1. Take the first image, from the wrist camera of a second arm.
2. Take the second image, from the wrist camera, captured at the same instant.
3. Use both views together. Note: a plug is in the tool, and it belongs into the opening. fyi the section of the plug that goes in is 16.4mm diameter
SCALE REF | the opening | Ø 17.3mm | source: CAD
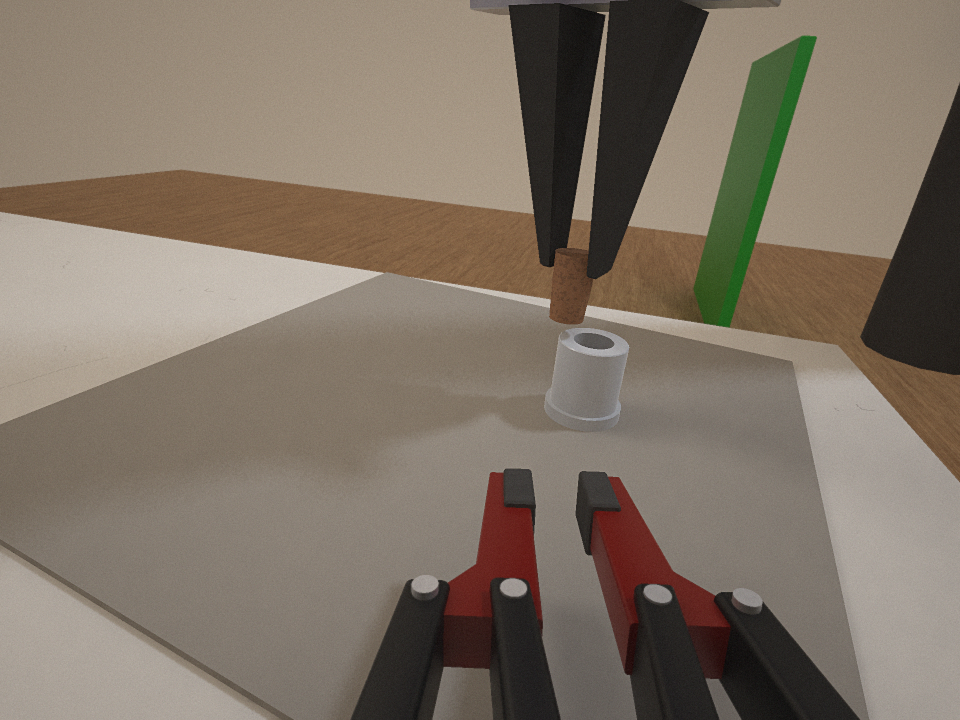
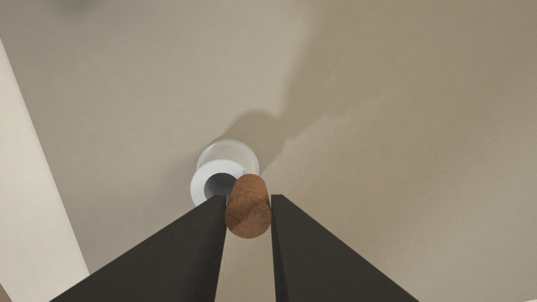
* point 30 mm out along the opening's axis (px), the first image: x=606, y=272
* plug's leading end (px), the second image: x=250, y=189

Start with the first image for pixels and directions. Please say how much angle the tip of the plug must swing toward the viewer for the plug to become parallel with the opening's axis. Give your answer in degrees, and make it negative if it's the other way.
-1.0
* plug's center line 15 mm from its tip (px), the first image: x=571, y=284
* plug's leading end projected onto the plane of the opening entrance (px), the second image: x=250, y=183
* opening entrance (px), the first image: x=593, y=340
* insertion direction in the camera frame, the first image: [-0.08, 0.90, 0.43]
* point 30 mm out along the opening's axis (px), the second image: x=215, y=217
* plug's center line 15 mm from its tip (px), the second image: x=249, y=202
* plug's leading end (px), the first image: x=566, y=318
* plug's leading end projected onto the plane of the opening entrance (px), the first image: x=563, y=334

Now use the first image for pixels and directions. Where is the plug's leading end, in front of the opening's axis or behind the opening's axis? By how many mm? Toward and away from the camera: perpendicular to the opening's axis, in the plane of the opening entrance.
2.4 mm behind

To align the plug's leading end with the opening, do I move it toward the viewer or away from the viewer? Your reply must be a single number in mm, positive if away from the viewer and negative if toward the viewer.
-2.4
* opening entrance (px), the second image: x=222, y=190

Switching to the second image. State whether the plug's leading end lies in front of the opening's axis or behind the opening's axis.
in front
